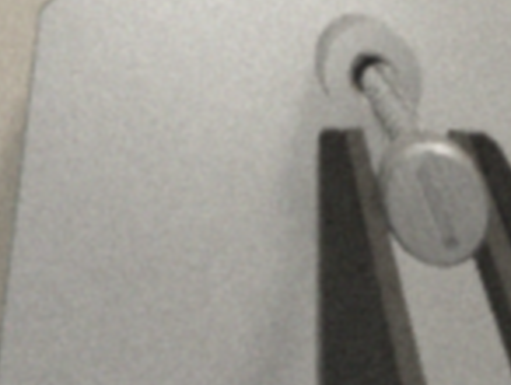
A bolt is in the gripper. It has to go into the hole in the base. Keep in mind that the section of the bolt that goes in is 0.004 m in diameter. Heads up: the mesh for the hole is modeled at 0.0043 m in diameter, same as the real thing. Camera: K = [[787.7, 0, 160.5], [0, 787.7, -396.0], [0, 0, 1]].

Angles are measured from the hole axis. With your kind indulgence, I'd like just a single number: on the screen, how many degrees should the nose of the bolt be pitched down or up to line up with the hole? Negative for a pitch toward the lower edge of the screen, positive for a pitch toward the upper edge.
-4°

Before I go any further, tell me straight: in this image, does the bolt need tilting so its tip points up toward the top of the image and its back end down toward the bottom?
No

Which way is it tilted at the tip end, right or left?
right

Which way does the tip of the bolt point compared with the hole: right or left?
Right
